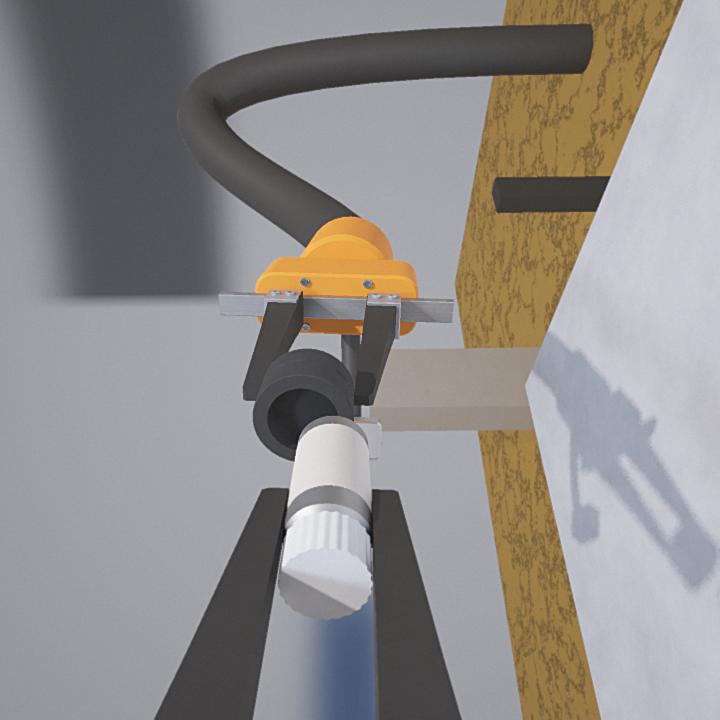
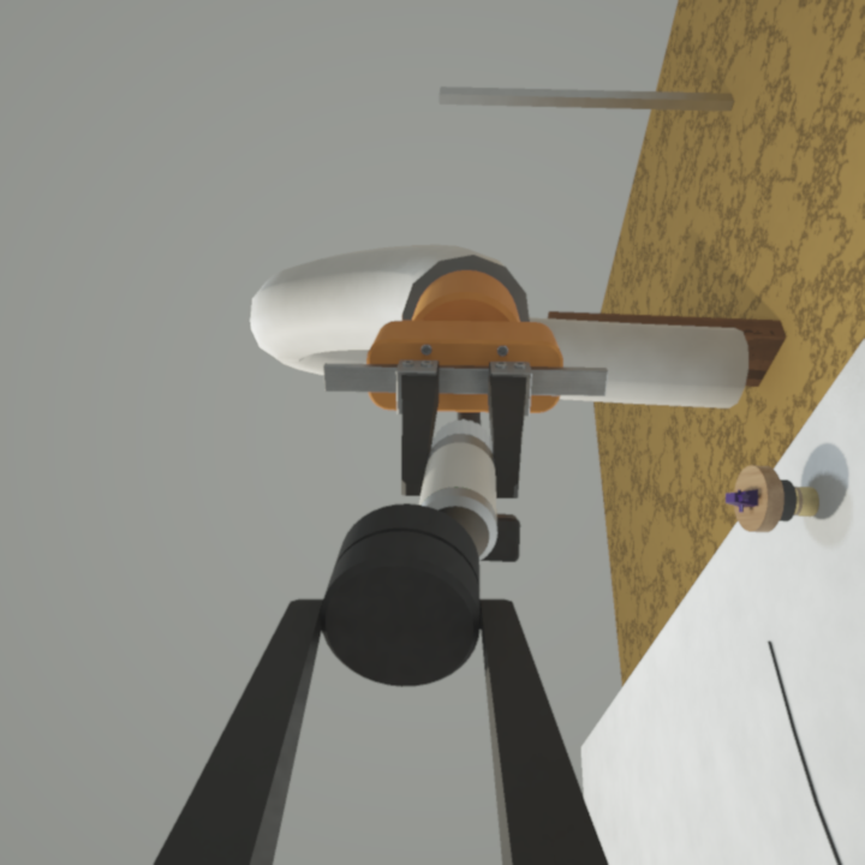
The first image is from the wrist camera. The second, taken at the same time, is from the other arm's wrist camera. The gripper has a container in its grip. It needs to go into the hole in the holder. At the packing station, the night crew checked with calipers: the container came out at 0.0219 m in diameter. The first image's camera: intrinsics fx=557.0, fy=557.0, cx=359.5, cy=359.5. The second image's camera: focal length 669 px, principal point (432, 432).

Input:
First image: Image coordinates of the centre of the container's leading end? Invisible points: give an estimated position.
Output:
(333, 443)
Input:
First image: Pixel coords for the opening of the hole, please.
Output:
(302, 420)
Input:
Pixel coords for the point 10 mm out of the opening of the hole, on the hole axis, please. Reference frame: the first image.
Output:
(300, 436)
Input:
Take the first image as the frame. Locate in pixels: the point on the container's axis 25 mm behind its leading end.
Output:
(330, 491)
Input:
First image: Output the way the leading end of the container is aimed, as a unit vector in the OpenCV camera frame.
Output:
[-0.01, -0.39, 0.92]
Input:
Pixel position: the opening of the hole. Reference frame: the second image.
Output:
(409, 564)
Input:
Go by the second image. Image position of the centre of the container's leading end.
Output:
(455, 535)
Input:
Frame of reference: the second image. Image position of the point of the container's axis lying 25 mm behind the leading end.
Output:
(458, 492)
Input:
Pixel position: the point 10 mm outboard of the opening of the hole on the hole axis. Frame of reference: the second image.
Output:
(412, 542)
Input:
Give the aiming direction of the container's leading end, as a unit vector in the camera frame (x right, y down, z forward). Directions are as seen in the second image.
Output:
[-0.07, 0.38, -0.92]
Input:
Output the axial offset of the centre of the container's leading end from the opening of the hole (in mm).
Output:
15 mm
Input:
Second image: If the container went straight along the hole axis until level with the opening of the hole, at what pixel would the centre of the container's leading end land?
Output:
(454, 567)
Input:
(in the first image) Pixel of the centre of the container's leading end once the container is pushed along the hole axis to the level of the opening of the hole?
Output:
(335, 420)
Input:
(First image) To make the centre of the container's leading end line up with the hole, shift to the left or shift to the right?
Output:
Left
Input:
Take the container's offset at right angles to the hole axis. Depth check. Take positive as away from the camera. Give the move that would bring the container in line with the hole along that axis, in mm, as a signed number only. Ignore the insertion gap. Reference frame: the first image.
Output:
+2
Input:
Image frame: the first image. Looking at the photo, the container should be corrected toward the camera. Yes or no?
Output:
No
